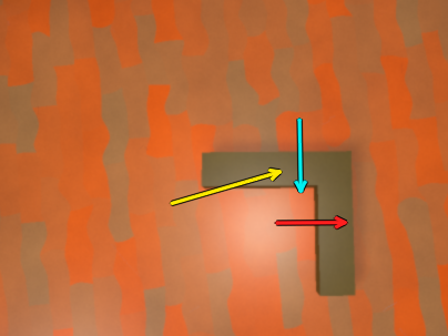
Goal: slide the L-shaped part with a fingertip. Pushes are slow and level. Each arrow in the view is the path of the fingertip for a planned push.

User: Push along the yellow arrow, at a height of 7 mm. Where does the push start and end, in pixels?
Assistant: From (172, 203) to (279, 171)

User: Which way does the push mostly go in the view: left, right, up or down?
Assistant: right

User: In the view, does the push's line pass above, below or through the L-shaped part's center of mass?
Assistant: Above it

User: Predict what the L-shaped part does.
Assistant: It slides, and turns clockwise by about 20° (seen from above).
